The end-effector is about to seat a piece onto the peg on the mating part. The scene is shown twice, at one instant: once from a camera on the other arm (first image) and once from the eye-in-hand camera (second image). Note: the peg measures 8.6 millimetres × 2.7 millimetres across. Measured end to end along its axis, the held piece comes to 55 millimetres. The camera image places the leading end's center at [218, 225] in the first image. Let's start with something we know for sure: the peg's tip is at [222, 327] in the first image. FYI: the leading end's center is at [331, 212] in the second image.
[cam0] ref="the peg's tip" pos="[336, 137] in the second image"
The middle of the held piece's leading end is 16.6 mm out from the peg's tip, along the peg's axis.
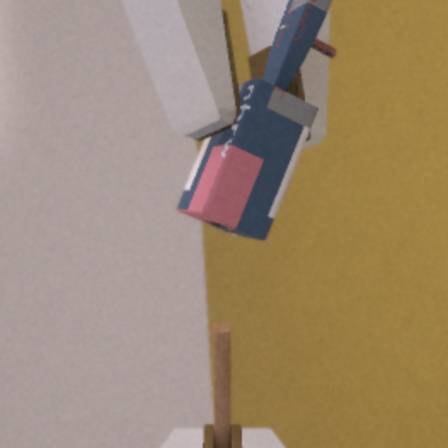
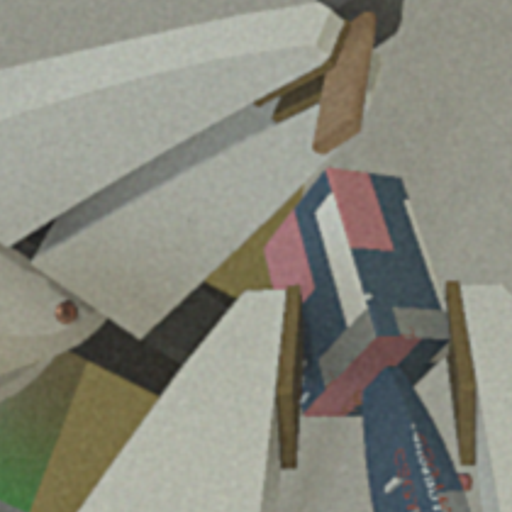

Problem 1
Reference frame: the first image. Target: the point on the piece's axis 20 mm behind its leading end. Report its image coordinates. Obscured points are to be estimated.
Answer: [263, 113]

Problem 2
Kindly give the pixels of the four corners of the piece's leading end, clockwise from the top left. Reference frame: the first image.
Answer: [174, 210], [201, 213], [266, 241], [232, 234]

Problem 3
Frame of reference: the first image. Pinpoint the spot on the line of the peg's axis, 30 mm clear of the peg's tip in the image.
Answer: [221, 142]

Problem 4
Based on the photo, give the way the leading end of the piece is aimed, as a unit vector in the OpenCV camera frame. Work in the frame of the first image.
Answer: [-0.38, 0.93, -0.04]

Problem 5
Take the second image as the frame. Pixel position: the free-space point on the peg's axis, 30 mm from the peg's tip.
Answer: [307, 307]

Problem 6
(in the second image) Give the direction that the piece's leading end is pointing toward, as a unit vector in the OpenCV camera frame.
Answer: [-0.25, -0.70, 0.66]

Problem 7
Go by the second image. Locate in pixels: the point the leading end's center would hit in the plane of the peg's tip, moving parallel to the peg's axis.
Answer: [345, 126]

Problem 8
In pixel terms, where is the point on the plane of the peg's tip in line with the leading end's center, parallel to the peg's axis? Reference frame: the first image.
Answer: [218, 324]

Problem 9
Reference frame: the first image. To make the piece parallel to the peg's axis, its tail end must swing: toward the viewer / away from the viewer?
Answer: Toward

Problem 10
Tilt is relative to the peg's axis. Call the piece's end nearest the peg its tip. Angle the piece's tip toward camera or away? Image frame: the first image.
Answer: away

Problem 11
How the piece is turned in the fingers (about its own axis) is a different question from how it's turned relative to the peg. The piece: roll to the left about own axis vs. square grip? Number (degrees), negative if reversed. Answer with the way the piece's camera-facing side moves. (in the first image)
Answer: 32

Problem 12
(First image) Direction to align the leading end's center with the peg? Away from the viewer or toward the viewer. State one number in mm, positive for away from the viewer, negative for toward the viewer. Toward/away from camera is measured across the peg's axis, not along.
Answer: -2

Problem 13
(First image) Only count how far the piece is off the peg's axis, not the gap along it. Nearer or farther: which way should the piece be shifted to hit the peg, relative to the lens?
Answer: Nearer

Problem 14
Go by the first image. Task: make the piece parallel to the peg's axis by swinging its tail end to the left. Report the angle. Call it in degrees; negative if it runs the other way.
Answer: 22

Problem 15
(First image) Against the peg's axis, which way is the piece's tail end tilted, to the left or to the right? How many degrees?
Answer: 22 deg right

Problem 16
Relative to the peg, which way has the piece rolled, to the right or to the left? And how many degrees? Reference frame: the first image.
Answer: 17 deg right
